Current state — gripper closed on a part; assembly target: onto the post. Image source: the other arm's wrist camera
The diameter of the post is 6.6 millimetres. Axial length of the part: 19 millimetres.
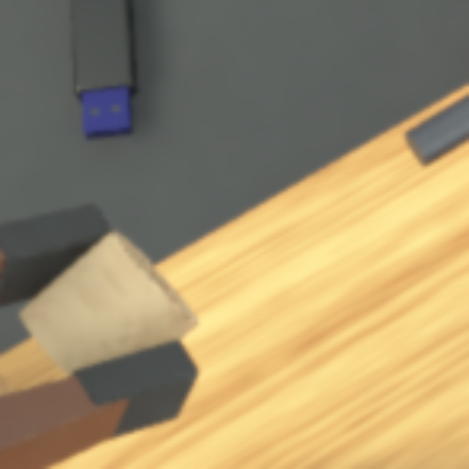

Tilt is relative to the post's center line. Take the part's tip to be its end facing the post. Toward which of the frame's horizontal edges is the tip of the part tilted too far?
Toward the top edge
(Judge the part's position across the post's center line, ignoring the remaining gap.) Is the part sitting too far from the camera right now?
Yes
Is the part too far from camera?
Yes
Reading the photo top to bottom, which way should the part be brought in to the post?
Toward the bottom
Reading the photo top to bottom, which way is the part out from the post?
Toward the top
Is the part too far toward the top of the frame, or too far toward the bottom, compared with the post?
Too far toward the top
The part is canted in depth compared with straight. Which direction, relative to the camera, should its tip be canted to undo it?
Away from the camera
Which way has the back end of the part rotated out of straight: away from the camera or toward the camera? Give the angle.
Away from the camera, 9°
